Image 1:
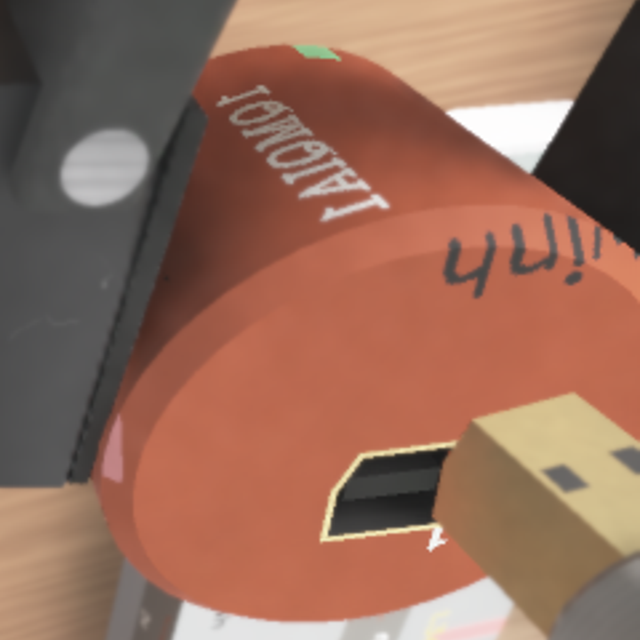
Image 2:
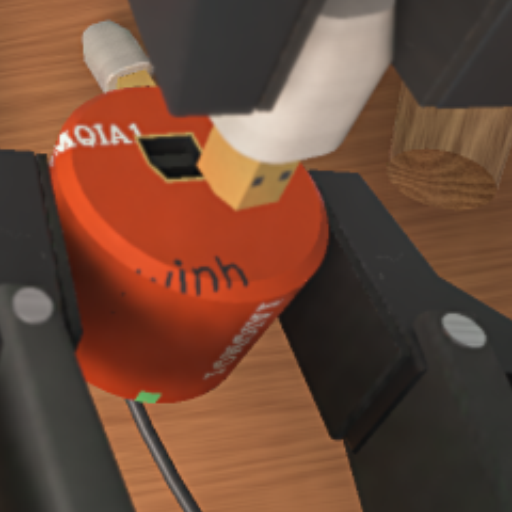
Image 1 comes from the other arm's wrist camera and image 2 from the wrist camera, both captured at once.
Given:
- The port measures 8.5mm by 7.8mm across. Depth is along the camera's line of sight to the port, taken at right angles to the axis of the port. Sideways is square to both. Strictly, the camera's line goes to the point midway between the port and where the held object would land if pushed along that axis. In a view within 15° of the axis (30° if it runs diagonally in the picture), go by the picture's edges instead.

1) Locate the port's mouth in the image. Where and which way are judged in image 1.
(396, 491)
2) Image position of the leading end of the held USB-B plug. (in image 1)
(507, 452)
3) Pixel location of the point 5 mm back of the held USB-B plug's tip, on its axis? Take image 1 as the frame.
(573, 510)
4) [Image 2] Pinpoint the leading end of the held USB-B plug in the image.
(240, 183)
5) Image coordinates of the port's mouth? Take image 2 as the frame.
(175, 157)
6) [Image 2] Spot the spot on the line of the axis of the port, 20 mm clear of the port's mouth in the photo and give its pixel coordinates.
(229, 53)
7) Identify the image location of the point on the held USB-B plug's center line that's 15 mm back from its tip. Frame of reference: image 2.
(280, 101)
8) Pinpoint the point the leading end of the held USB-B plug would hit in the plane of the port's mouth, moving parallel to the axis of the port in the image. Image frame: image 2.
(213, 225)
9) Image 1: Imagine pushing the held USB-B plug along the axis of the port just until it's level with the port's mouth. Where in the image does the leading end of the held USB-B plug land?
(427, 361)
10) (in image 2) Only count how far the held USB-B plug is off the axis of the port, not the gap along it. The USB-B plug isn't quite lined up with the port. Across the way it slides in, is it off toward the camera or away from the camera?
toward
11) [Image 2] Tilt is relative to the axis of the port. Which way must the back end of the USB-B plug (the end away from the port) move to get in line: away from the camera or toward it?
Away from the camera
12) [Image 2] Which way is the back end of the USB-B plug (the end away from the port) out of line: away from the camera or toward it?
Toward it
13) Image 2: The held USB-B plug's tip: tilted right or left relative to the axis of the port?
Right
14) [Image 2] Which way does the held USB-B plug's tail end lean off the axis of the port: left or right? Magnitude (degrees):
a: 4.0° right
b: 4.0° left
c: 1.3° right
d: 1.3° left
b
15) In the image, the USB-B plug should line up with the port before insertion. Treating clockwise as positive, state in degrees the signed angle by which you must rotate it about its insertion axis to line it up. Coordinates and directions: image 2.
+4.1°
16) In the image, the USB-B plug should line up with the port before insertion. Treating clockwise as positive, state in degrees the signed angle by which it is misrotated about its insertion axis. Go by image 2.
-4.1°
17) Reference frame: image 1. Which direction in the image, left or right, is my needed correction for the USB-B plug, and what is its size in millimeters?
Left, 6 mm
